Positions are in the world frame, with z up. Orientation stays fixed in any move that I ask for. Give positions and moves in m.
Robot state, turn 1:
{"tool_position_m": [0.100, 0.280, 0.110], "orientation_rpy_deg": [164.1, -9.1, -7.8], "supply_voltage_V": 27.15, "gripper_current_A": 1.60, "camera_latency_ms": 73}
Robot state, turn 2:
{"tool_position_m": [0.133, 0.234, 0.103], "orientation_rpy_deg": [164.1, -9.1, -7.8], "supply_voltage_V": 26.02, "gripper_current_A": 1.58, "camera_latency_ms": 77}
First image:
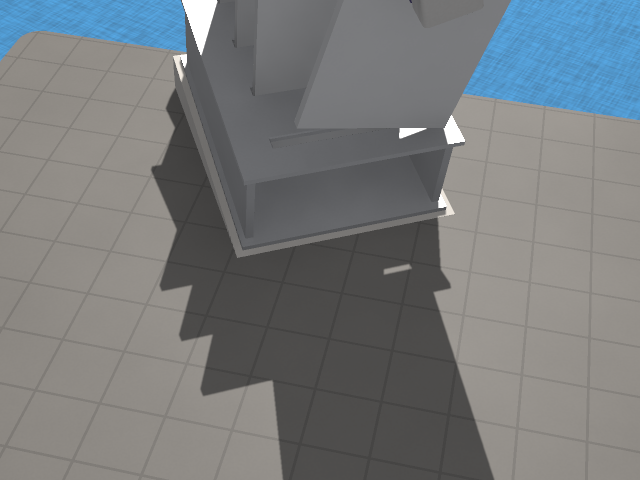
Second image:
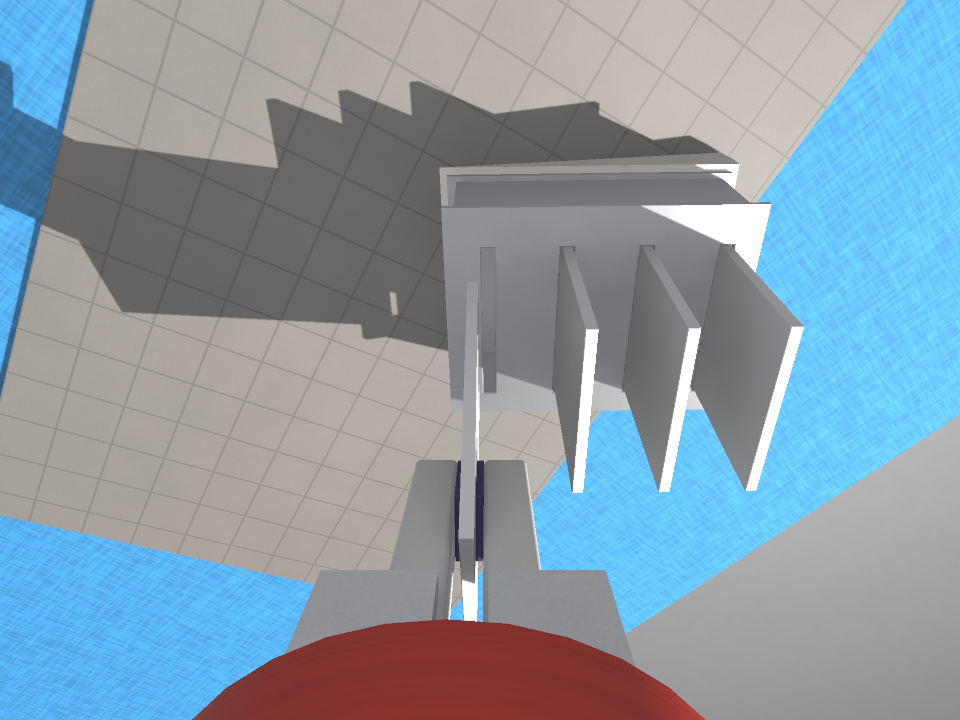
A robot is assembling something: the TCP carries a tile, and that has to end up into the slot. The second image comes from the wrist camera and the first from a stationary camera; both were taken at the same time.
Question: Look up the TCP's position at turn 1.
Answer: [0.100, 0.280, 0.110]
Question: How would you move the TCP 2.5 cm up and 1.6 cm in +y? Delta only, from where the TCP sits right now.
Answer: [0.000, 0.016, 0.025]
